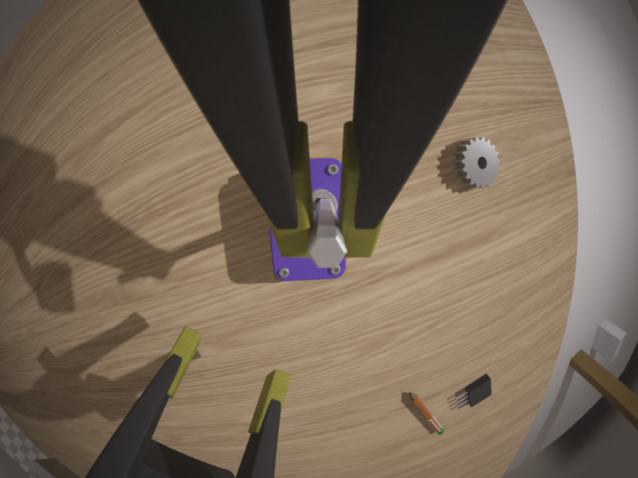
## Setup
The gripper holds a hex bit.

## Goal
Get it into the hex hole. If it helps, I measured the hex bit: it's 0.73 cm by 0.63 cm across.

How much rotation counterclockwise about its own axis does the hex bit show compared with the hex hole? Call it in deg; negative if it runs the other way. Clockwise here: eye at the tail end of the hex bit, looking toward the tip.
-2

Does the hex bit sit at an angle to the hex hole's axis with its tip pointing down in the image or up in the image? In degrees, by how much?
0°

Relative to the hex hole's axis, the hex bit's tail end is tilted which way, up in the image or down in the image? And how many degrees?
0°

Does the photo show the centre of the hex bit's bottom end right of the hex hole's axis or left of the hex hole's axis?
Right

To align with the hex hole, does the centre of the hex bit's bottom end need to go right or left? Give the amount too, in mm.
Left, 1.6 mm

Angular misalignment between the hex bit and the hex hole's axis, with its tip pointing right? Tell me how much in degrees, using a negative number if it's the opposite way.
4

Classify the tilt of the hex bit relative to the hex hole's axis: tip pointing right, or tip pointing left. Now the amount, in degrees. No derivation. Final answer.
Right, 4°

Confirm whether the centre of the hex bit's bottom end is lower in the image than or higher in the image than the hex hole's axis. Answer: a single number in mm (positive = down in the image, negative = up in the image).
-0.2

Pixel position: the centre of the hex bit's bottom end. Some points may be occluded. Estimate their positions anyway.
x=325, y=205

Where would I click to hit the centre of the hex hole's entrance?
x=321, y=206

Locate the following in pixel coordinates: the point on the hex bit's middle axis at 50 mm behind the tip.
x=326, y=233

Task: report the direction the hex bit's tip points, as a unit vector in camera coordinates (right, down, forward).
[0.02, -0.26, 0.97]

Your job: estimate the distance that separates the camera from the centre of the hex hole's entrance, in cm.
11.1 cm

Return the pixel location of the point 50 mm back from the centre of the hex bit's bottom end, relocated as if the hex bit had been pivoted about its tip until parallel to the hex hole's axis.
x=342, y=232

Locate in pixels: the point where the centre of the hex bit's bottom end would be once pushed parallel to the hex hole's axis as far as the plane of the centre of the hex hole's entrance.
x=325, y=205

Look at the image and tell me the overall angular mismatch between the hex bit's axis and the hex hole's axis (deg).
4°
